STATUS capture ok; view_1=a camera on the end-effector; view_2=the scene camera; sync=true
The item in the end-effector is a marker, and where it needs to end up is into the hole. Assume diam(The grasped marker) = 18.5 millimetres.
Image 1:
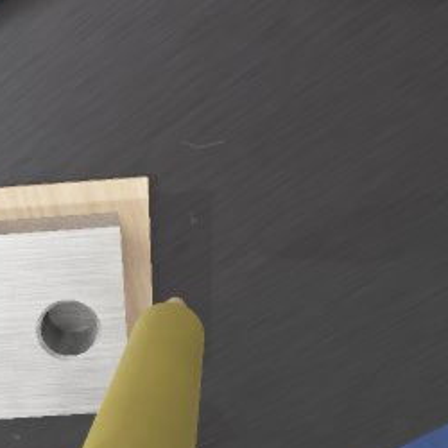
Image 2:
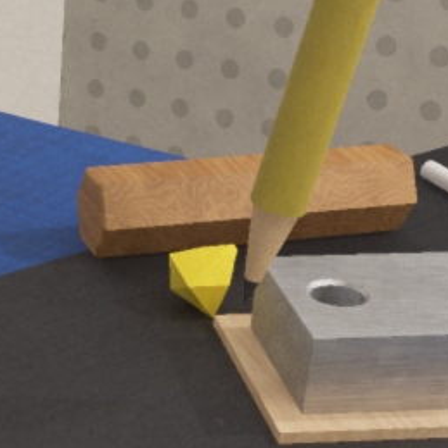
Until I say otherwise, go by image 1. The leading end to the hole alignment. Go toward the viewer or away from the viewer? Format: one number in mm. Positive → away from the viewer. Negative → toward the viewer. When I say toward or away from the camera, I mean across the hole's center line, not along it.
9

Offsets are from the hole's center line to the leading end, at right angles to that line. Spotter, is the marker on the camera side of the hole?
Yes

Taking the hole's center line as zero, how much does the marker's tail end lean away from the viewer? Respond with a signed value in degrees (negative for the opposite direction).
-1.3

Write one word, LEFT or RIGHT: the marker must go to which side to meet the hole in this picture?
LEFT

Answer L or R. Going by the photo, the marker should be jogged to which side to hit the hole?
L

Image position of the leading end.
(177, 297)

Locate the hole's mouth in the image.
(68, 331)

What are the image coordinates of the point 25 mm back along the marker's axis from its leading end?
(171, 323)

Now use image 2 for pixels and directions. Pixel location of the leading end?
(244, 301)

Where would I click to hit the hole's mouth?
(337, 292)

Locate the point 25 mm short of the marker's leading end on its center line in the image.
(267, 235)

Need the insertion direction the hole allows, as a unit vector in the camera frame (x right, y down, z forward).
[-0.01, 0.87, 0.49]

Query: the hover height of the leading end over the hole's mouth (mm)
3

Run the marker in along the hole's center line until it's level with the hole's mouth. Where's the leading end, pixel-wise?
(243, 308)

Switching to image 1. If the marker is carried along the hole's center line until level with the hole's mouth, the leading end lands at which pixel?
(176, 295)

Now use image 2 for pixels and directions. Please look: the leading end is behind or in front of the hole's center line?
in front

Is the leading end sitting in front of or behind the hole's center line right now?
in front

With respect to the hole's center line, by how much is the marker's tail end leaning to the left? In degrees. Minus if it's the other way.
-10.1

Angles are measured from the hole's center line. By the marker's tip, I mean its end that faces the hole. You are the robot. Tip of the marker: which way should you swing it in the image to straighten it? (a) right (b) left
a

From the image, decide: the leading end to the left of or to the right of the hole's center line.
left
